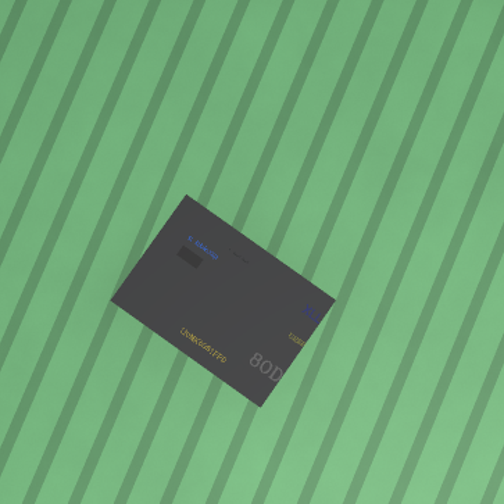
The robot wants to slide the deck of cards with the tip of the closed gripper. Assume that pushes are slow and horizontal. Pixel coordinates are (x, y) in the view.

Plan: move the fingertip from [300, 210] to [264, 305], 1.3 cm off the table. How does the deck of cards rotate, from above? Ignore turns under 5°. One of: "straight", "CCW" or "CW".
CW
